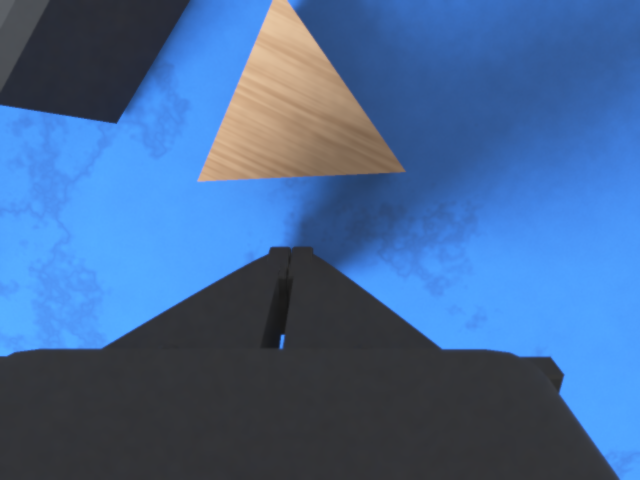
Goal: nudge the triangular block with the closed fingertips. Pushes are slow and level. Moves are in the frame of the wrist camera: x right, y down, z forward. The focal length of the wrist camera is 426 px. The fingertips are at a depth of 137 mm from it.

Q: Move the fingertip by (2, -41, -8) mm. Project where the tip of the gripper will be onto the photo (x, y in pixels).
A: (296, 139)

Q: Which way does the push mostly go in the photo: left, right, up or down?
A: up

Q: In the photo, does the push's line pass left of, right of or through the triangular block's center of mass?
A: Through it

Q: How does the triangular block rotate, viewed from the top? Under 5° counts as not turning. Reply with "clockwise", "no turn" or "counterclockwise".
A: no turn
